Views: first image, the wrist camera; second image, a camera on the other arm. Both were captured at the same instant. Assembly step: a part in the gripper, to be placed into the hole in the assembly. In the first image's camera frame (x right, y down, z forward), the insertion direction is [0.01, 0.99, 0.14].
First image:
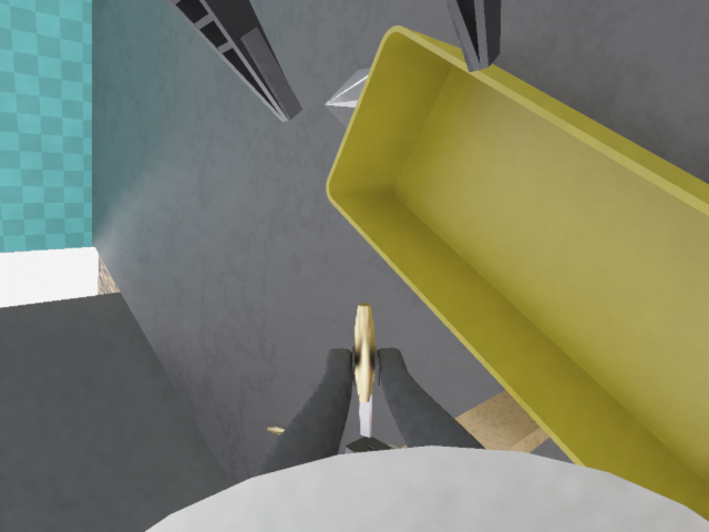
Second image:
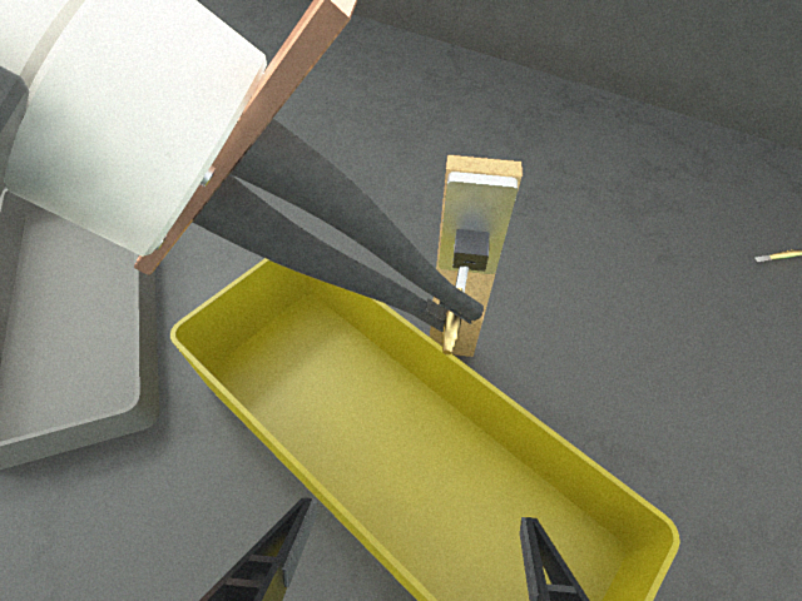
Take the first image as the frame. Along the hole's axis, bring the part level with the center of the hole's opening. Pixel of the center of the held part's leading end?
[365, 460]

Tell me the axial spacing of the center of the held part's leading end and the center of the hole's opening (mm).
8 mm

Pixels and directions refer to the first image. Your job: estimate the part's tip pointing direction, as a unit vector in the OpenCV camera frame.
[0.01, 0.96, 0.27]

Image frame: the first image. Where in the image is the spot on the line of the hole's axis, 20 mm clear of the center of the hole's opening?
[371, 389]

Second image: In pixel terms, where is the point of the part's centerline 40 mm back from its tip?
[448, 347]

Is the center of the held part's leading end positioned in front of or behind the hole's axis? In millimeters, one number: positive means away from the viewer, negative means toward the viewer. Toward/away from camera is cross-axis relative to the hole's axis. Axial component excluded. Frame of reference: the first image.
-6

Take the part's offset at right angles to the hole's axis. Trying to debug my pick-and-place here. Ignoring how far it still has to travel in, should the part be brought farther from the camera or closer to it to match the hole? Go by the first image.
Farther

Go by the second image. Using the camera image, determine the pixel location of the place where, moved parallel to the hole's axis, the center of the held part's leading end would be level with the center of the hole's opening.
[464, 252]

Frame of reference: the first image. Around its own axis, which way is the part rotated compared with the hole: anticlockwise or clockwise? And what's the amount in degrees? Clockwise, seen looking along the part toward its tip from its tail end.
Hard to tell from this view: somewhere between 1.0° anticlockwise and 37.0° anticlockwise. A closer look or another angle would help.

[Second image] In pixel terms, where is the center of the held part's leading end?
[463, 267]

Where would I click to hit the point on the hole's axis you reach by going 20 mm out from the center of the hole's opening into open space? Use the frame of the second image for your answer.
[467, 300]

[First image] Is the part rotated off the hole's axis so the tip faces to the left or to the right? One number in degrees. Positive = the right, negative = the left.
+0.1

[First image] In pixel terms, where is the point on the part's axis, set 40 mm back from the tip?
[364, 312]

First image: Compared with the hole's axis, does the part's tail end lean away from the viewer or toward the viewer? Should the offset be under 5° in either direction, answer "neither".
Toward

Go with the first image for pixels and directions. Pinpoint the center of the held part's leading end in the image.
[365, 435]

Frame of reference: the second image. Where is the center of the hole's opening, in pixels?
[470, 262]

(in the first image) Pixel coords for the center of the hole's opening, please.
[371, 448]

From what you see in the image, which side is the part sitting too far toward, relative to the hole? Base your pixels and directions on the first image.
The left

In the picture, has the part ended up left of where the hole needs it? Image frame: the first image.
Yes

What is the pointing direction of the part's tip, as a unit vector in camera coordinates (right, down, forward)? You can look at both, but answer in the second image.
[0.20, -0.76, 0.62]
